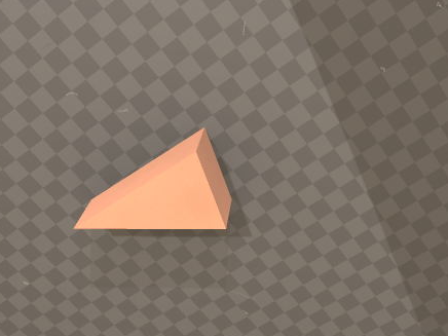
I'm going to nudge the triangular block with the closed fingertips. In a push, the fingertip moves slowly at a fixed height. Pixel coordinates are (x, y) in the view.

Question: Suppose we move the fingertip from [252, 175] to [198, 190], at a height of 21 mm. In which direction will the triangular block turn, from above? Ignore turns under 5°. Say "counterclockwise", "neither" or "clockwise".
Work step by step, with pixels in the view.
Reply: In the view, it goes mostly left.
The center of mass is at [169, 189]. Projected to the push's height, it's at [166, 197].
The push's line passes through the center of mass.
Pushing left, through the center of mass, slides it with almost no turn.
Answer: neither
